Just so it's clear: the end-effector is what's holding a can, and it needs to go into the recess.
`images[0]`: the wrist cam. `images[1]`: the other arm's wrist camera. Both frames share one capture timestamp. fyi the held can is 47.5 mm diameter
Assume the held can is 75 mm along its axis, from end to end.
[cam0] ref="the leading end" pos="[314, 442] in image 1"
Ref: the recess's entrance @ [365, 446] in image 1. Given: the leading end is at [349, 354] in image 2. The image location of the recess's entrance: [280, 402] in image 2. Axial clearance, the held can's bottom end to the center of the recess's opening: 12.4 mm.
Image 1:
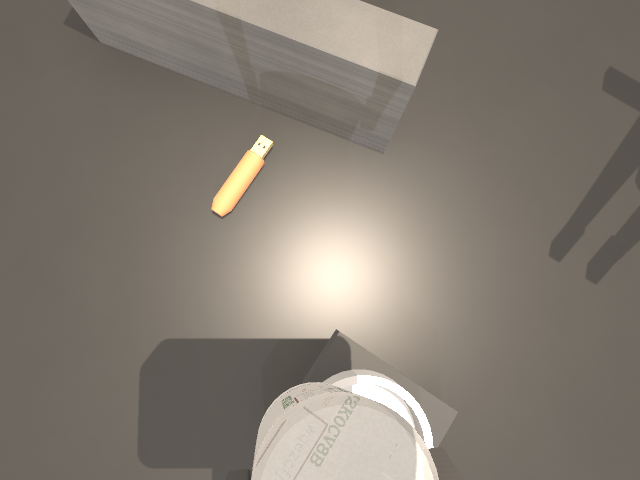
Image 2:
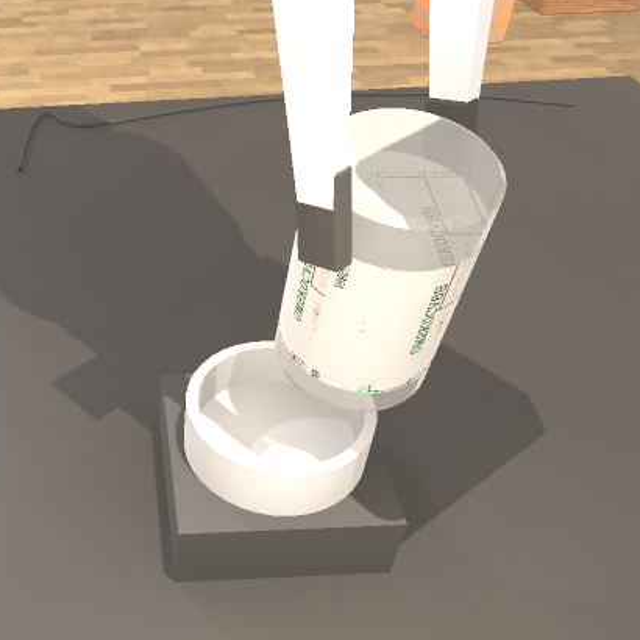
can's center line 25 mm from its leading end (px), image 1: [322, 456]
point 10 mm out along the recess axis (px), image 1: [368, 454]
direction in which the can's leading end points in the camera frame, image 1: [-0.11, 0.28, 0.95]
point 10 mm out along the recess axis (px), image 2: [284, 379]
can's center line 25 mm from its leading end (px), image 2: [366, 299]
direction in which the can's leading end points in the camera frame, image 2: [-0.02, 0.63, 0.77]
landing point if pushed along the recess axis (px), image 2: [342, 382]
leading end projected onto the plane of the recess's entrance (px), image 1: [314, 433]

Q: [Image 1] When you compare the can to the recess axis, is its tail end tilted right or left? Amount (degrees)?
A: 7.0 deg right

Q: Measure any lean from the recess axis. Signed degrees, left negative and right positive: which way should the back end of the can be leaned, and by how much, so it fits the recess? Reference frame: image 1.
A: -7.0°

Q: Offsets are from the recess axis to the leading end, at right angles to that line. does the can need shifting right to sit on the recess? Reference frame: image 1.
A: yes

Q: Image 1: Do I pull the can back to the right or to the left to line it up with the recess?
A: right

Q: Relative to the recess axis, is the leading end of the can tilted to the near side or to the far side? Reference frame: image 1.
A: far side

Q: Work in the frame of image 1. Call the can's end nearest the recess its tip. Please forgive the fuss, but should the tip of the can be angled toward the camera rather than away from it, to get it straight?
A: Yes

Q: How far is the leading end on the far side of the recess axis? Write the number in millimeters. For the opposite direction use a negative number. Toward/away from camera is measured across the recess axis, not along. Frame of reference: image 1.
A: -10

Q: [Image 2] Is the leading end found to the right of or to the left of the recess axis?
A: right

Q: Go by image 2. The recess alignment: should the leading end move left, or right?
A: left

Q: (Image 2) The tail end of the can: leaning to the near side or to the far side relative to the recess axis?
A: near side

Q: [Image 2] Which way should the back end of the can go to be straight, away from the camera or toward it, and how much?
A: Away from the camera, 8.5 degrees.
